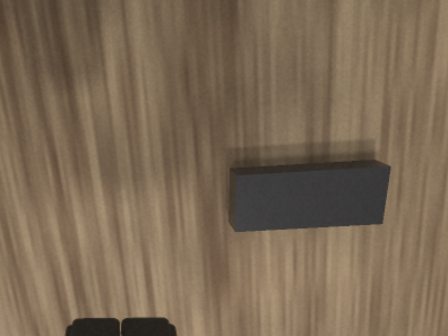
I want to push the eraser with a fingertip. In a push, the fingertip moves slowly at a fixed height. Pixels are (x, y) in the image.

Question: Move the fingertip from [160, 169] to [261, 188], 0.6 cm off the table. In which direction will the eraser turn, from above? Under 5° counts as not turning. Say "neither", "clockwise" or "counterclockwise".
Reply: neither
